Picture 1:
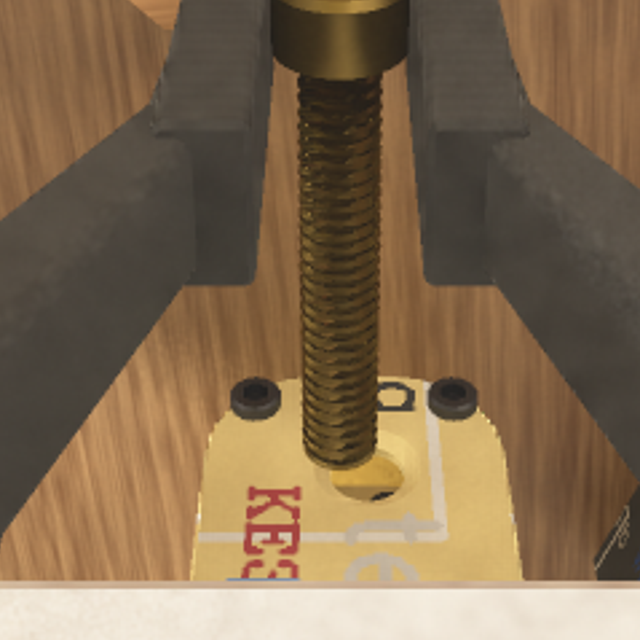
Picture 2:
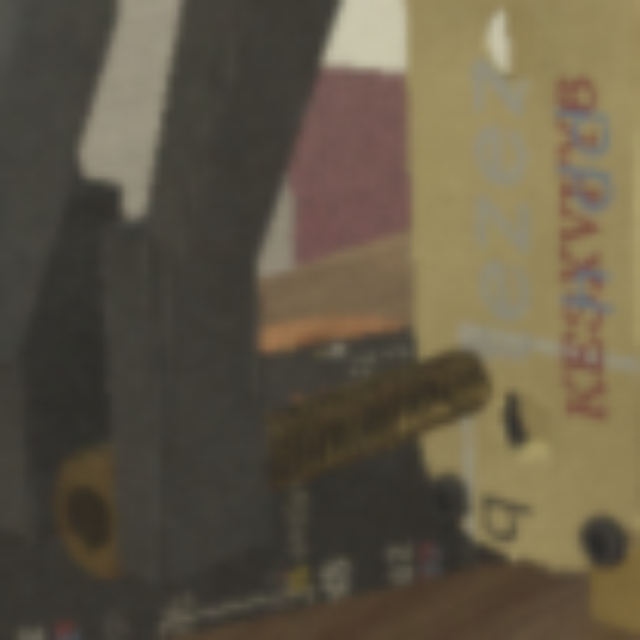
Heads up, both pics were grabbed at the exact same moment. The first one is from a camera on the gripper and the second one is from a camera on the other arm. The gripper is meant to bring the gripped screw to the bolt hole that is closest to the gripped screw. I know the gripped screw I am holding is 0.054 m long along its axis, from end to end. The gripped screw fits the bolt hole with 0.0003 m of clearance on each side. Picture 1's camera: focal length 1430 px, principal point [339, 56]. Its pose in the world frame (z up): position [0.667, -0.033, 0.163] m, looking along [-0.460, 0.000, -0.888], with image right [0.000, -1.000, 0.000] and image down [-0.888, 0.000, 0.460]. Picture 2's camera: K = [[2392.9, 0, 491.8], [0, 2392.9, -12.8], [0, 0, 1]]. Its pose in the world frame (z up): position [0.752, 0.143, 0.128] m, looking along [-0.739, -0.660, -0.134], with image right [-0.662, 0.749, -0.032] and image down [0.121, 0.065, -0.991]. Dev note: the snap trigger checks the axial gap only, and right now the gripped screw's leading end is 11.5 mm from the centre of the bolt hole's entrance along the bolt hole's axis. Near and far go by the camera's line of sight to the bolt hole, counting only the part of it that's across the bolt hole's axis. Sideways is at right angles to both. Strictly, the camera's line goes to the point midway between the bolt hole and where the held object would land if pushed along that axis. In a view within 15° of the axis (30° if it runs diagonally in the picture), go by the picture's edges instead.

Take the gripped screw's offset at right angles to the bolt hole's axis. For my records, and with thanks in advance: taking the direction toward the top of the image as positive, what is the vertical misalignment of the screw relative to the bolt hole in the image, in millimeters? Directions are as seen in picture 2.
+7 mm
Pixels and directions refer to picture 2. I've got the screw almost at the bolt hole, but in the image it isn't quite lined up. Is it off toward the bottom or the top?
top
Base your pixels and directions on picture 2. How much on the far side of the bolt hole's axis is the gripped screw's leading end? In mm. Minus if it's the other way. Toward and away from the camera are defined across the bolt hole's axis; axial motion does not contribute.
-7
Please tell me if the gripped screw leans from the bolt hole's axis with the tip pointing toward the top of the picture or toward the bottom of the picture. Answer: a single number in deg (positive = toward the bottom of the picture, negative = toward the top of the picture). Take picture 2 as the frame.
0
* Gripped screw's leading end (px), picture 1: [339, 446]
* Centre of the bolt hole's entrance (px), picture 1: [367, 466]
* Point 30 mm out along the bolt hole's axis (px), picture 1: [370, 248]
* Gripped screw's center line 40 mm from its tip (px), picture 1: [339, 112]
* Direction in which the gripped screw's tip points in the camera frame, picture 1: [0.00, 0.89, 0.46]
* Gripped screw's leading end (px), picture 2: [467, 379]
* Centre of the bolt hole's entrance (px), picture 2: [516, 428]
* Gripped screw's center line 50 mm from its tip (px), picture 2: [120, 505]
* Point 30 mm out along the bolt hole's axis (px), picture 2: [333, 500]
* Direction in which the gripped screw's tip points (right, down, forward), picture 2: [0.66, -0.12, 0.74]
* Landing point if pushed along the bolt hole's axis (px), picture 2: [534, 355]
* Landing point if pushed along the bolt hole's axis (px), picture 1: [339, 527]
